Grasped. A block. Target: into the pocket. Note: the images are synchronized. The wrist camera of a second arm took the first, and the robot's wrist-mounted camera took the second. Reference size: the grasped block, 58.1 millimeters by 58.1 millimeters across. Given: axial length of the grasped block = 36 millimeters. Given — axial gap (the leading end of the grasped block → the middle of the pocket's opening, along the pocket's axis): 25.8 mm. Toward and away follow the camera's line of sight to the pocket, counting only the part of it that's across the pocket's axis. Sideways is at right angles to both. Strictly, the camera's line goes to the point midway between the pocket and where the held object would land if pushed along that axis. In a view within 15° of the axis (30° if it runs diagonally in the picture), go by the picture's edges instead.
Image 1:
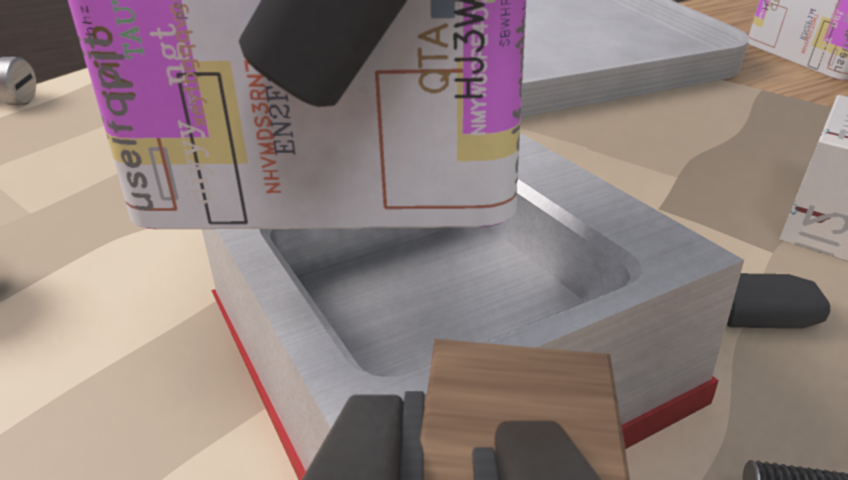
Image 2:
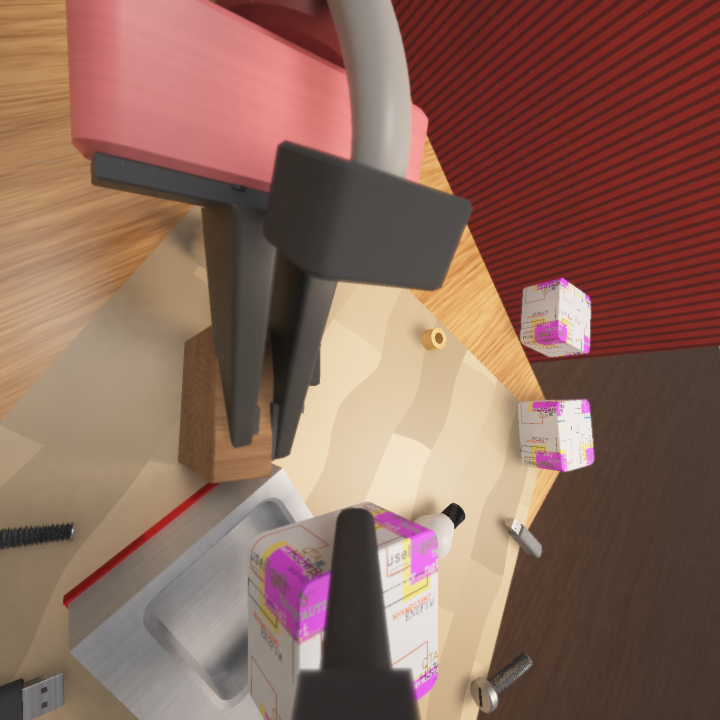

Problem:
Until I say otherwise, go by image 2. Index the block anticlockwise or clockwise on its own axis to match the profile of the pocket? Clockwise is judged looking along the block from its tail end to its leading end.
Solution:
Anticlockwise
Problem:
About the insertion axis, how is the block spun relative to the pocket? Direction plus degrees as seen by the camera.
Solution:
CW 31°
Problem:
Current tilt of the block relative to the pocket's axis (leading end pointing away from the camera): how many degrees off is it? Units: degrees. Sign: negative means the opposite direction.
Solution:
-1
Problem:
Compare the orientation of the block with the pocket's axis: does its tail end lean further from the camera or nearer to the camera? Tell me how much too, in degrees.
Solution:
1° further
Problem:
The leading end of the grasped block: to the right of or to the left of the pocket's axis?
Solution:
Right
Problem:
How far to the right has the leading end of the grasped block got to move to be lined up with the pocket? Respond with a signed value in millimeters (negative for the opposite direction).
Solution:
-19.1
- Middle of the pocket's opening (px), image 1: (439, 243)
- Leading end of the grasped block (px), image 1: (343, 150)
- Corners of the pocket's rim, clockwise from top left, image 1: (261, 219), (480, 160), (645, 270), (372, 378)
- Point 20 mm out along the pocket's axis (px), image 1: (438, 157)
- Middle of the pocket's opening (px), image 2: (252, 598)
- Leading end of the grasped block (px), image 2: (318, 588)
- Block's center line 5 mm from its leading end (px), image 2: (325, 594)
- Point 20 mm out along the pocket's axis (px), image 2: (272, 623)
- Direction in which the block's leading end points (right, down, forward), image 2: [-0.62, 0.00, 0.79]
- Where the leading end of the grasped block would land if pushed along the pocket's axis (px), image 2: (288, 562)
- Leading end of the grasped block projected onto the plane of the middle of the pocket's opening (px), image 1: (355, 268)
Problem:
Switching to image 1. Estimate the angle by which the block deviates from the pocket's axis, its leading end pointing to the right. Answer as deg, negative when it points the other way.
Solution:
0
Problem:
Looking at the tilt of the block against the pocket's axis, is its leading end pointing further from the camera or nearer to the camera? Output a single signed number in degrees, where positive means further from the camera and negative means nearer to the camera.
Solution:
-1
